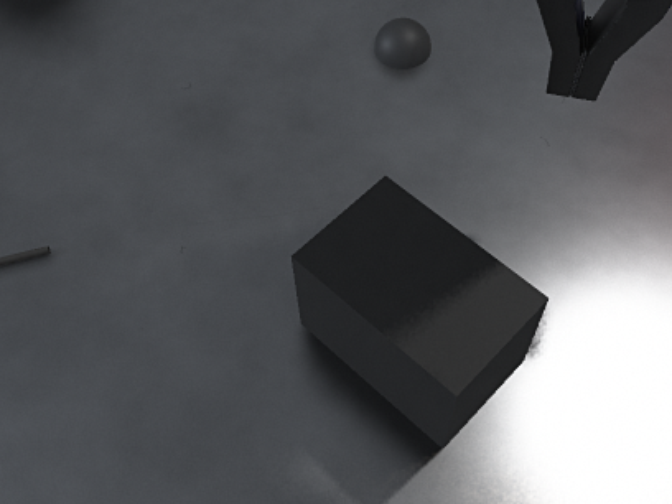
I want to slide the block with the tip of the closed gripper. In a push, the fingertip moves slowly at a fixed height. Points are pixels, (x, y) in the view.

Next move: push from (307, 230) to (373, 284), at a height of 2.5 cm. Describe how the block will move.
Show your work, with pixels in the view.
In the view, it goes mostly right.
The center of mass is at (414, 311). Projected to the push's height, it's at (413, 319).
The push's line passes through the center of mass.
Pushing right, through the center of mass, slides it with almost no turn.
Answer: It slides along with almost no turn.
